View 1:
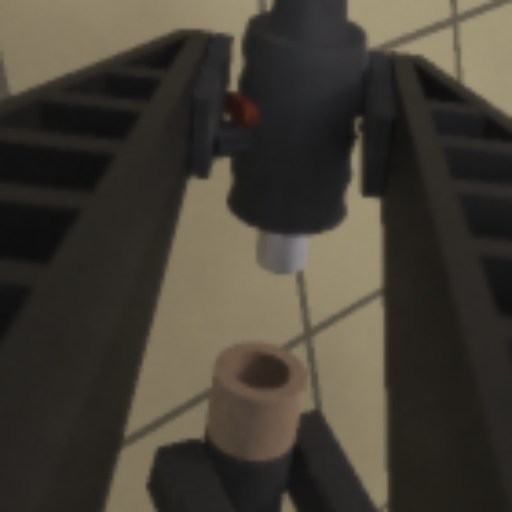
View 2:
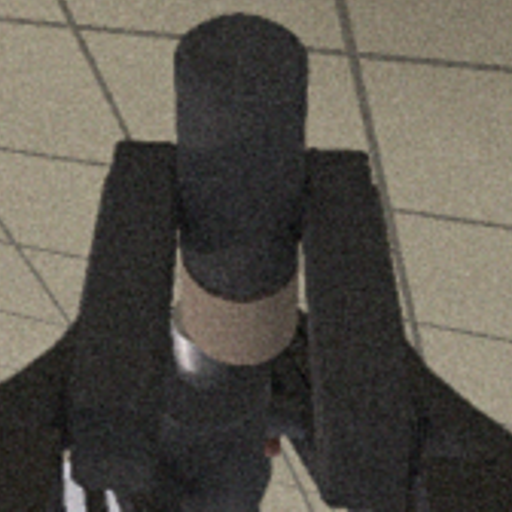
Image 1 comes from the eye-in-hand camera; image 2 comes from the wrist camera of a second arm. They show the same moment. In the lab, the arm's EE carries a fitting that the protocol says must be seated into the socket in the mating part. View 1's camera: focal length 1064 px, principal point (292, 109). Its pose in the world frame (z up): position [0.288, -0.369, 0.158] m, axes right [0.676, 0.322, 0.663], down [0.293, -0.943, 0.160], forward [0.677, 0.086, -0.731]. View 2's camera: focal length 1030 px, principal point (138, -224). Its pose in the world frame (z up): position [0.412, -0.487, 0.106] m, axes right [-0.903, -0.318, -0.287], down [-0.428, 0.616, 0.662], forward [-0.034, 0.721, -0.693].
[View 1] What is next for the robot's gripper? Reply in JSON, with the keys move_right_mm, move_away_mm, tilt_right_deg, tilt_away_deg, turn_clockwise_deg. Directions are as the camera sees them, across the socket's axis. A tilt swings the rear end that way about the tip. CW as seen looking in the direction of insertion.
{"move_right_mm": 0.0, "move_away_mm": -7.5, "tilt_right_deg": 3, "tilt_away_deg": 0, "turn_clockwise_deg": 0}
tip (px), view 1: (280, 260)
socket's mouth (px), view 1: (261, 370)
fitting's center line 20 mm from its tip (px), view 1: (298, 108)
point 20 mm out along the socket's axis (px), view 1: (286, 223)
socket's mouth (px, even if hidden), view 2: (239, 309)
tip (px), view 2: (200, 316)
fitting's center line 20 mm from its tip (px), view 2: (209, 423)
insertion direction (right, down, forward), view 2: [-0.04, -0.88, -0.47]
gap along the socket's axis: 10.6 mm
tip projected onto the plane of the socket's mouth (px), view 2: (198, 248)
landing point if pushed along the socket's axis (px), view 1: (267, 333)

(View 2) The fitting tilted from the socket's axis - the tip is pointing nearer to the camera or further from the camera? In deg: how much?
nearer, 2 degrees

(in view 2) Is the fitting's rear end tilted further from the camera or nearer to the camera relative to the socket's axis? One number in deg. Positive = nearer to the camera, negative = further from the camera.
-2
